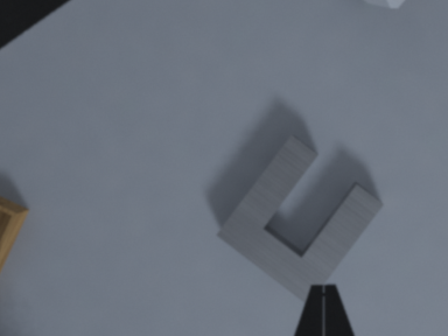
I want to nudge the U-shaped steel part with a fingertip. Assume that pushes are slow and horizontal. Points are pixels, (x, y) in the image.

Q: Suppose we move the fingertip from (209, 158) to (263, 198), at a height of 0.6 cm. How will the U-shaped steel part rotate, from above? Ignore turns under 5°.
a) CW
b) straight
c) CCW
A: b
